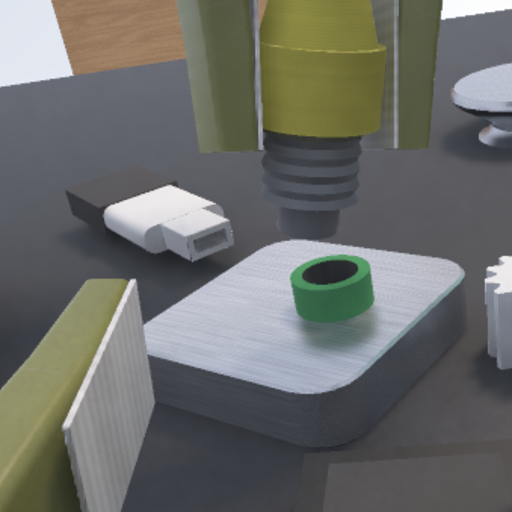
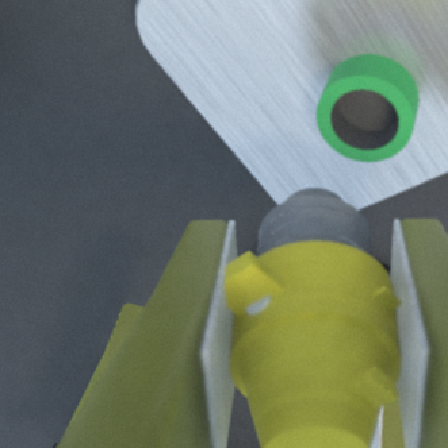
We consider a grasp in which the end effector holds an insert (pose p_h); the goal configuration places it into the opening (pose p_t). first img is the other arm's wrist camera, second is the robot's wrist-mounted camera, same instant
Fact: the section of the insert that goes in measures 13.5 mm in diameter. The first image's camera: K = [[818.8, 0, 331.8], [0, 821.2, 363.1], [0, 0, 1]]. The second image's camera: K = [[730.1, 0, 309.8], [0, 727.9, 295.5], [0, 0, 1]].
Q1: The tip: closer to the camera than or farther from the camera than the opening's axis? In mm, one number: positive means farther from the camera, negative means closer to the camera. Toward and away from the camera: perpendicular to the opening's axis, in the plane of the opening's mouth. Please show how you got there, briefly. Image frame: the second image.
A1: The second image: tip at x=314, y=213, opening at x=364, y=120
The first image: tip at x=307, y=229, opening at x=330, y=271
Let g be the gap along the axis, d the offset away from the second image's camera, and s the offset to the right in the second image
s ≈ -3.7 mm
In the second image it looks 19.8 mm out along the axis: 0.55 g + 0.84 d + 0.02 s = 19.8
In the first image it looks 9.9 mm out along the axis: 0.91 g - 0.41 d + 0.01 s = 9.9
Solving: g = 16.7 mm, d = 12.7 mm
=> 12.7

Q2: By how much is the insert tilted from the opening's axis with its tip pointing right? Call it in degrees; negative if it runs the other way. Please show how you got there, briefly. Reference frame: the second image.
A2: Tip at x=314, y=213
50 mm back along its center line: x=315, y=428
If it were straight, that would be at x=243, y=419
The difference has a component of 71.7 px right
At about 6.63 px/mm, that's 71.7 / 6.63 = 10.8 mm
Its tail end leans asin(10.8 / 50) = 12° that way, so its tip points left
=> -12
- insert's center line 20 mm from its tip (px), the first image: x=312, y=138
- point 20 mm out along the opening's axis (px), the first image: x=317, y=193
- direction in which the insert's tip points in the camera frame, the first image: [-0.07, 0.89, 0.46]
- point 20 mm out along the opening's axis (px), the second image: x=345, y=180
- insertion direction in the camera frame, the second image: [0.22, -0.70, 0.68]
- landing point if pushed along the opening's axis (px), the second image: x=331, y=164
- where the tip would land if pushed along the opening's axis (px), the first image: x=319, y=296

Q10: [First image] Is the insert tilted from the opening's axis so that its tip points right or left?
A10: left

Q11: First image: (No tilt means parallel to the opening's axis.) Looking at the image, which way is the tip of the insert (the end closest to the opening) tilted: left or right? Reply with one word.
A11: left

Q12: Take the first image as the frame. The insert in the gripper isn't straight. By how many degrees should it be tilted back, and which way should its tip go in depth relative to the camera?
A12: 3°, tip away from the camera

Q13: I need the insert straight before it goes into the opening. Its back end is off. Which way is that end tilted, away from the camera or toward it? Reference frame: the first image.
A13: Away from the camera.

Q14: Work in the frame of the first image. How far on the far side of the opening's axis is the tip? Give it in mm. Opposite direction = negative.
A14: -12.9
